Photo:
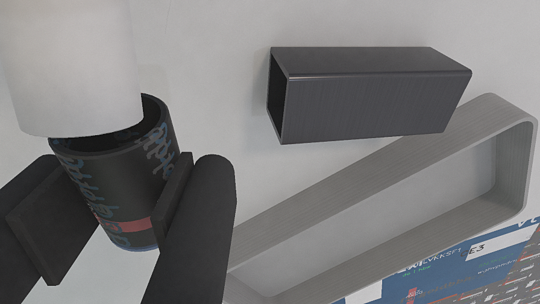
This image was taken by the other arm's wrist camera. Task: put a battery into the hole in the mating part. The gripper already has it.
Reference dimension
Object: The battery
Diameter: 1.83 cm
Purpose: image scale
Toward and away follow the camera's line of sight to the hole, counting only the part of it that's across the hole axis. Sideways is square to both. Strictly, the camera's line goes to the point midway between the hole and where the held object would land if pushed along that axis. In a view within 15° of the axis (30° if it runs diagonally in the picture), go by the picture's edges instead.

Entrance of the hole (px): (110, 119)
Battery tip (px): (87, 122)
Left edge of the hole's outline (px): (56, 137)
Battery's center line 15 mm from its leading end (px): (68, 28)
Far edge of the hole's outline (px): (99, 98)
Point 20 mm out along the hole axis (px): (63, 10)
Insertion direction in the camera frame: [0.00, 0.74, 0.67]
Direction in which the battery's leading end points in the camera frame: [-0.04, 0.93, 0.38]
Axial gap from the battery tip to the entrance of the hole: 3.3 mm
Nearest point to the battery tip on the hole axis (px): (104, 105)
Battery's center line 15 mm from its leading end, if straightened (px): (43, 35)
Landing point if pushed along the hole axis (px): (94, 136)

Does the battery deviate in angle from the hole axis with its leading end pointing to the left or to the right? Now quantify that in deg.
Left, 13°

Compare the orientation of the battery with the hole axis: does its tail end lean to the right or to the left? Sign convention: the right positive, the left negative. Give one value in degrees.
13

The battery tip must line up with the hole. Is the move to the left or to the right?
Right

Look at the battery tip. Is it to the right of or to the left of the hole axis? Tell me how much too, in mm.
Left, 3.7 mm

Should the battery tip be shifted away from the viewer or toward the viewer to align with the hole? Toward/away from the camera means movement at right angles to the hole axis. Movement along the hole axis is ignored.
Away

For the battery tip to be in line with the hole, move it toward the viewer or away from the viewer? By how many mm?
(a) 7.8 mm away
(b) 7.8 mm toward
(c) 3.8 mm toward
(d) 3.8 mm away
d

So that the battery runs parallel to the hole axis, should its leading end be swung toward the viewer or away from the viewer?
Away

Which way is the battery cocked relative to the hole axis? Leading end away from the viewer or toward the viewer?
Toward
